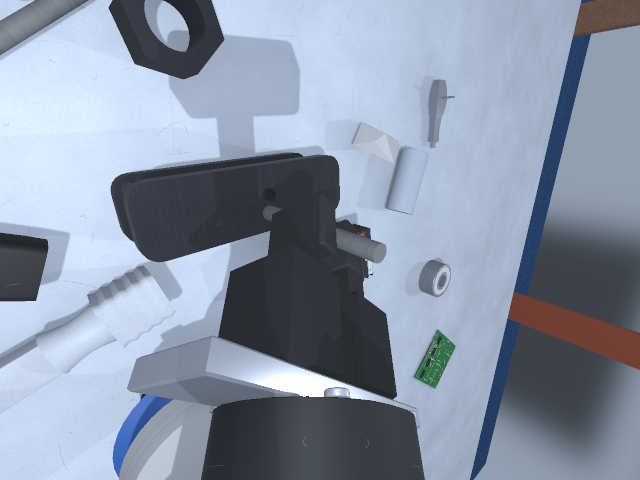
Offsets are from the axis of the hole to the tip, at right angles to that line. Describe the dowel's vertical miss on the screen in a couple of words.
Too far down
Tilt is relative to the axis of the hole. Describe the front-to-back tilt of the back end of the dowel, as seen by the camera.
Leaning away from the camera
